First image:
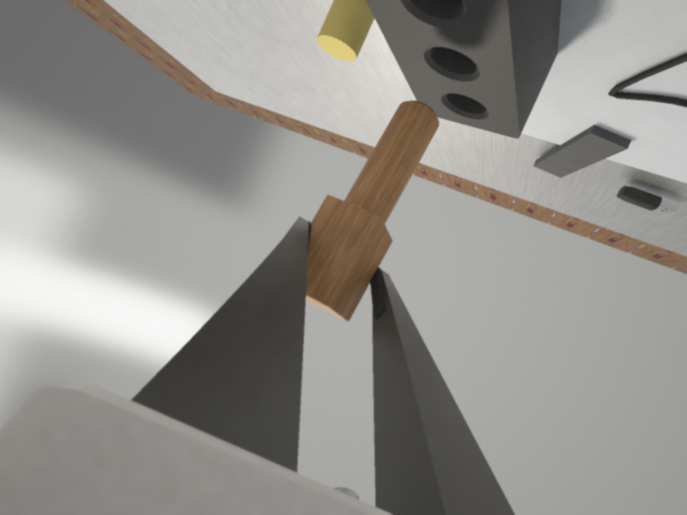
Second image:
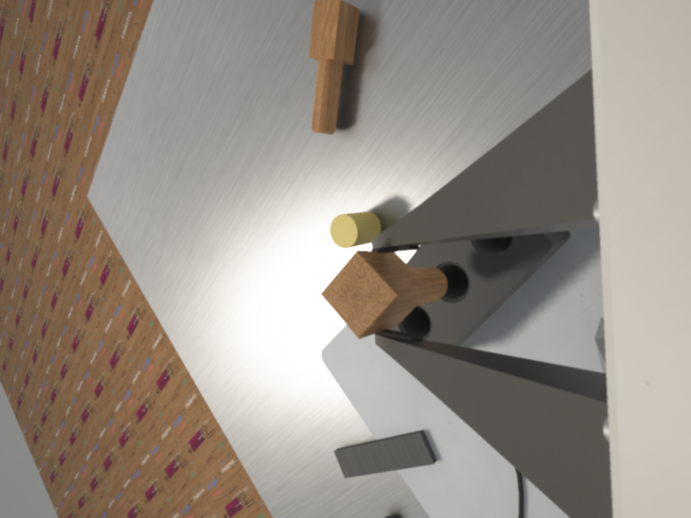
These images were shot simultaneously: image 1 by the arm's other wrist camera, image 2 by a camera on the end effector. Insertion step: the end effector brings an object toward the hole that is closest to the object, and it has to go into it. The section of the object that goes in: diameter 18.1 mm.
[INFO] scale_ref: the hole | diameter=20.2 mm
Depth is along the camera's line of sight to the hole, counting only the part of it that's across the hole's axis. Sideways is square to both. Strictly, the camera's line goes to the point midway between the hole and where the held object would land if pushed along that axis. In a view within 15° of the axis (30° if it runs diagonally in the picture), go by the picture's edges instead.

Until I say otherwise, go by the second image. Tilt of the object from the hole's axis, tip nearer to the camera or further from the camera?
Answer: further
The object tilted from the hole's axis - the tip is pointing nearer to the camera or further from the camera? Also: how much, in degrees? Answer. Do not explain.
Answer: further, 11 degrees
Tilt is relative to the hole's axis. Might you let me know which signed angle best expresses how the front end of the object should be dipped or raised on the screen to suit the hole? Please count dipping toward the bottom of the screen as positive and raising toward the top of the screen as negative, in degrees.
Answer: -4°
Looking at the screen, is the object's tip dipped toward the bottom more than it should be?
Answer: Yes
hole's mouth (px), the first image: [451, 65]
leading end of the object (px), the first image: [420, 112]
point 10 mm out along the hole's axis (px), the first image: [441, 87]
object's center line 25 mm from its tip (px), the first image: [392, 163]
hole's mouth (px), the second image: [450, 282]
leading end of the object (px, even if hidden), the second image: [431, 284]
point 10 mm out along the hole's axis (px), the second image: [443, 285]
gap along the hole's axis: 22.8 mm
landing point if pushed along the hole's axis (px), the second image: [449, 276]
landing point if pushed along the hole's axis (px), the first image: [444, 60]
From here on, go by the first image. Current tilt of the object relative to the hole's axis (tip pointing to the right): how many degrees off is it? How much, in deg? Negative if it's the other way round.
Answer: 5
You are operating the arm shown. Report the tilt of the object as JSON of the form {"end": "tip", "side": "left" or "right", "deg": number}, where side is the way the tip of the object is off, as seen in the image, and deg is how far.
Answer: {"end": "tip", "side": "right", "deg": 5}
